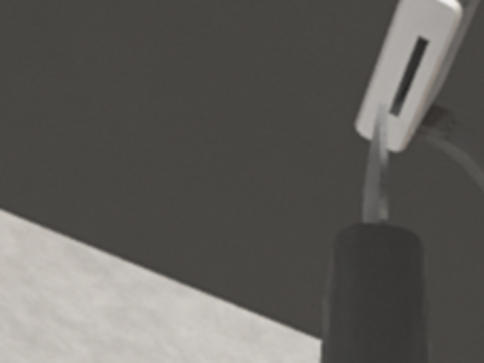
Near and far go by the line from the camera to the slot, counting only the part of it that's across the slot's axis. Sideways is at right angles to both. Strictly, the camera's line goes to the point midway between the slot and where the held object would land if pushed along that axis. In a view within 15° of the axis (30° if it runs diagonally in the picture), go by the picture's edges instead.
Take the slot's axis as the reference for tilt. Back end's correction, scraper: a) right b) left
b

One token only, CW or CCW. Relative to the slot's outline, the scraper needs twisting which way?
CW

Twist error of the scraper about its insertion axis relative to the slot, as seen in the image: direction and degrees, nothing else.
counterclockwise 9°

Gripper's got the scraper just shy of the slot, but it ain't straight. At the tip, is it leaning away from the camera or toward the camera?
Away

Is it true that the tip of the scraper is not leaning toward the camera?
Yes
